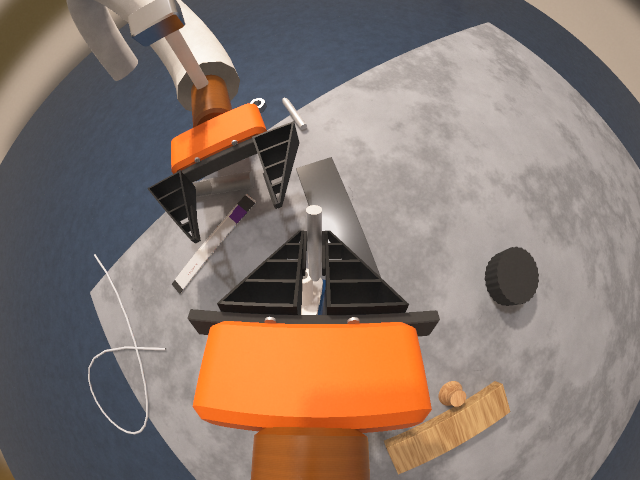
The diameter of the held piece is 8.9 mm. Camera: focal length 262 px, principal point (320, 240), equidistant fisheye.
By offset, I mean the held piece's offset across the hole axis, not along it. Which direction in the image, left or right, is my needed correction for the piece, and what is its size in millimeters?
Left, 10 mm
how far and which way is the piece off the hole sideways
10 mm right
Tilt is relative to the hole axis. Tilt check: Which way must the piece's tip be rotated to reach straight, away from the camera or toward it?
The tip must be rotated 5° toward the camera.
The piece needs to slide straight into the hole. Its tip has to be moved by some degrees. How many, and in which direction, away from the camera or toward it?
5 degrees, toward the camera.
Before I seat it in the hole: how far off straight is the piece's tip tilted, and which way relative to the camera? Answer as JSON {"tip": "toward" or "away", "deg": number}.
{"tip": "away", "deg": 5}
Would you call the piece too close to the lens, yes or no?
Yes
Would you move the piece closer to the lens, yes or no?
No
